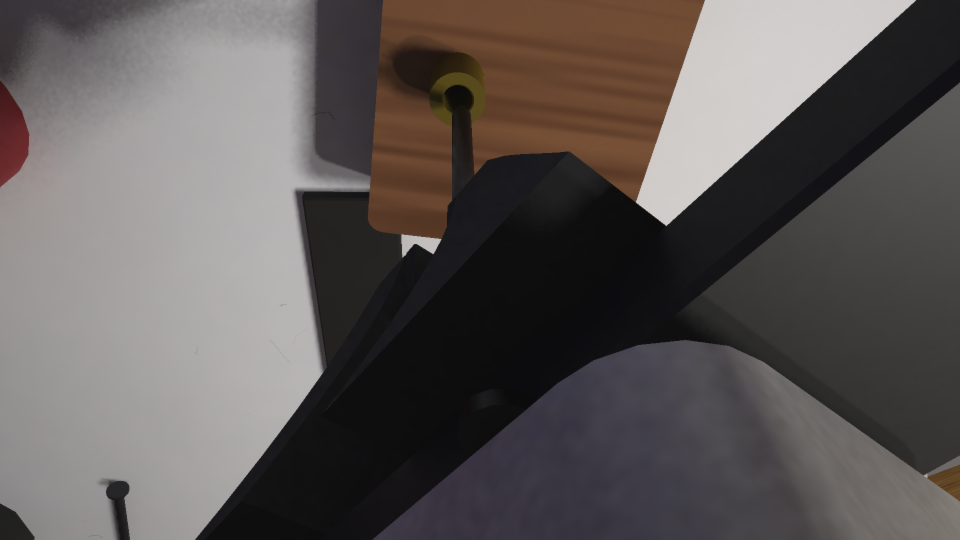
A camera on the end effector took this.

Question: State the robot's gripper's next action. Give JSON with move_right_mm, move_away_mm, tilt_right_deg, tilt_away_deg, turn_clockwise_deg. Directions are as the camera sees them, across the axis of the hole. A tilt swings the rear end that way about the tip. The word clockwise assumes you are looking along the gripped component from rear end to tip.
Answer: {"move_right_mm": -0.7, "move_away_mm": -0.6, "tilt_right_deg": 0, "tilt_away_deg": 0, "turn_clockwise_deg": 0}
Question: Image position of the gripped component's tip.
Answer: (461, 105)
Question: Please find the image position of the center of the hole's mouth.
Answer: (457, 100)
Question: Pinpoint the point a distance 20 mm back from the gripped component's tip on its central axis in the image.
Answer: (462, 147)
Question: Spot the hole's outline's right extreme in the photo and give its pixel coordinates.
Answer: (472, 100)
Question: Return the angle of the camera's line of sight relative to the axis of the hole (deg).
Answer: 21
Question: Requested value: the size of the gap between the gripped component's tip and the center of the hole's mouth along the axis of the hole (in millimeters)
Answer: 1
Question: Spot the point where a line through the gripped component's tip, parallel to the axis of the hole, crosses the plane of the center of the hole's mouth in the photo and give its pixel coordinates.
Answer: (461, 103)
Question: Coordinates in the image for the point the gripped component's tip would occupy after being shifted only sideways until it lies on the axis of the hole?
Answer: (457, 102)
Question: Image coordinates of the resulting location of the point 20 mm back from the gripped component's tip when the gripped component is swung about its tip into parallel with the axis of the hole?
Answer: (462, 147)
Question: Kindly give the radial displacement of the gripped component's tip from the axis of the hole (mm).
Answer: 1
